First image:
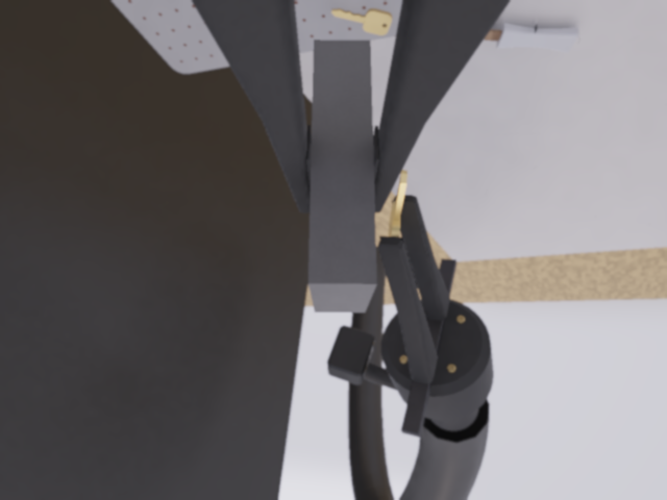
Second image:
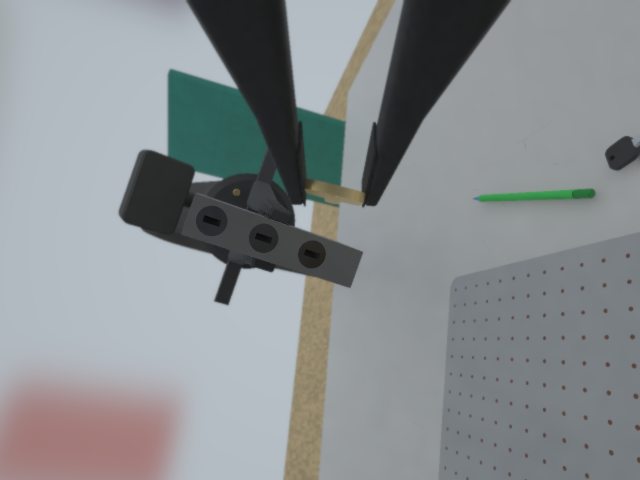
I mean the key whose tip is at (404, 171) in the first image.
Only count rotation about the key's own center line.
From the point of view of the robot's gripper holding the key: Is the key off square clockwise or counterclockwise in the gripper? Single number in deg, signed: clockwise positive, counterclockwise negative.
13

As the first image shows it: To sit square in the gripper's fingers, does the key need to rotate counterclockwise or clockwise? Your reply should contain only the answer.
Clockwise

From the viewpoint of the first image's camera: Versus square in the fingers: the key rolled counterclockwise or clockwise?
Counterclockwise
